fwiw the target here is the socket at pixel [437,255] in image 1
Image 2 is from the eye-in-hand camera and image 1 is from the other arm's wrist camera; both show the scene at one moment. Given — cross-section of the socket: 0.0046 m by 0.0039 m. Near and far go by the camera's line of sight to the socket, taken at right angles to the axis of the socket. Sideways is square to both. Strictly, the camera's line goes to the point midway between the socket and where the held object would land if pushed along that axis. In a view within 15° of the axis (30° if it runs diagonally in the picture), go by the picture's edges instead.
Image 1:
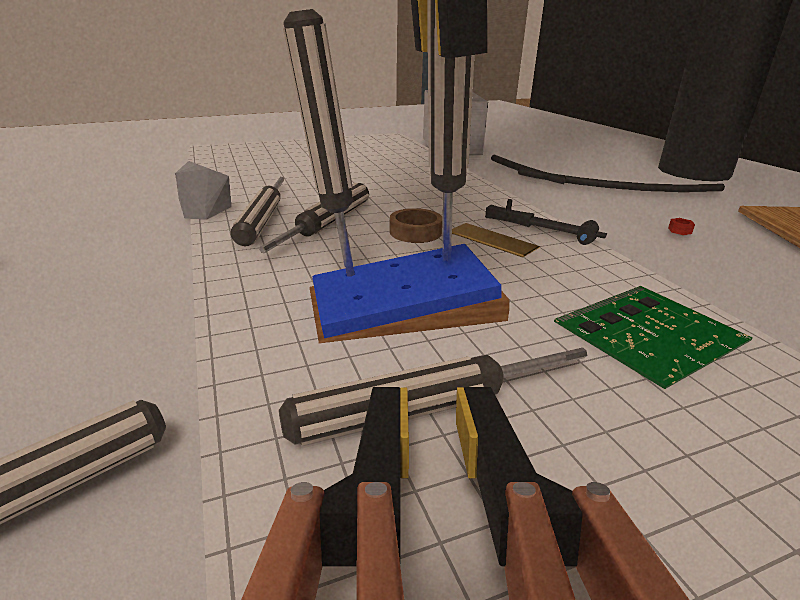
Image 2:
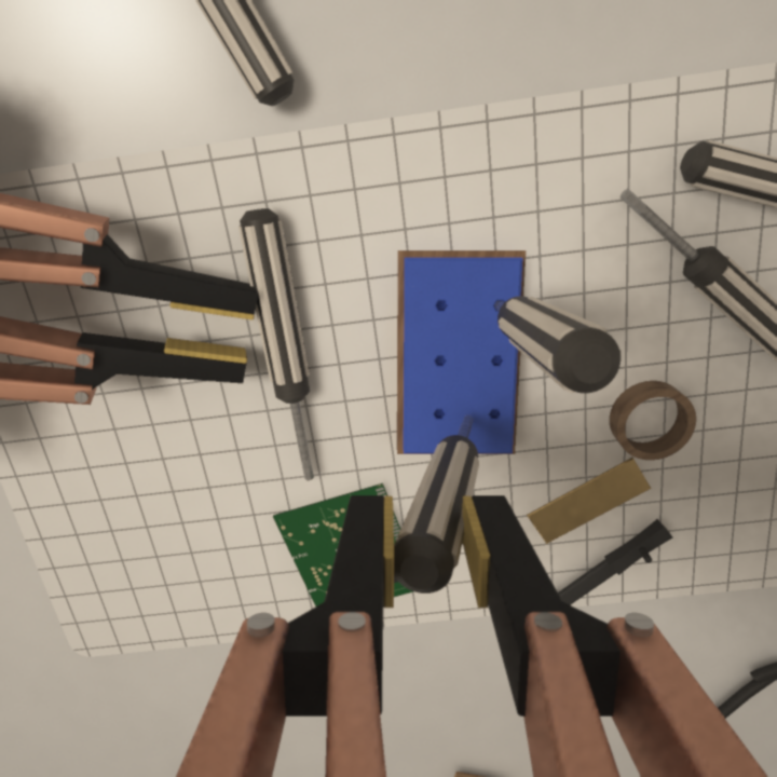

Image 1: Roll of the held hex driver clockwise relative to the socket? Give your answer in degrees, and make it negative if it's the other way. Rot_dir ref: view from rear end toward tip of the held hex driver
0

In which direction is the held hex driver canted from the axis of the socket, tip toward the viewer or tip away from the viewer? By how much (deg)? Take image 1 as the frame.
12° away

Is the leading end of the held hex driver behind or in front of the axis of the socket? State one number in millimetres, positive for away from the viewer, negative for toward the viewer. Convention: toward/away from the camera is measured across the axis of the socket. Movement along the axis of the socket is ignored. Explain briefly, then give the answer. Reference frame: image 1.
Image 1: tip at (446, 258), socket at (437, 255)
Image 2: tip at (468, 419), socket at (495, 414)
Let g be the gap along the axis, d the offset away from image 1's camera, and s the offset to the right in image 1
s ≈ 4.1 mm
In image 1 it looks -1.8 mm out along the axis: 0.89 g + 0.45 d = -1.8
In image 2 it looks -10.2 mm across the axis (right is positive): 0.68 d - 0.73 s = -10.2
Solving: g = 3.3 mm, d = -10.6 mm
Answer: -10.6

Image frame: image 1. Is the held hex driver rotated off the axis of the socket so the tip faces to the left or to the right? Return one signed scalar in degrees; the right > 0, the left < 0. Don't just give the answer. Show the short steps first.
Tip at (446, 258)
50 mm back along its center line: (448, 162)
If it were straight, that would be at (439, 153)
The difference has a component of 8.3 px to the right
At about 2.43 px/mm, that's 8.3 / 2.43 = 3.4 mm
Its rear end leans asin(3.4 / 50) = 4° that way, so its tip points to the left
Answer: -4

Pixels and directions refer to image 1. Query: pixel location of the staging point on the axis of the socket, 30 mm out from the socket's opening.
(433, 198)

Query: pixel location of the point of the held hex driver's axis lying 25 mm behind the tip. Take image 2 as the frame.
(461, 439)

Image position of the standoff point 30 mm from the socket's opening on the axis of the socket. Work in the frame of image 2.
(509, 438)

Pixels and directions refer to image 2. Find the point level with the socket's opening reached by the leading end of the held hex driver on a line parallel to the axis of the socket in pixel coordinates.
(467, 416)

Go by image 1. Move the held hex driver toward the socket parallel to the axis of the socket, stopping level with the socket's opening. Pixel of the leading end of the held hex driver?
(447, 264)
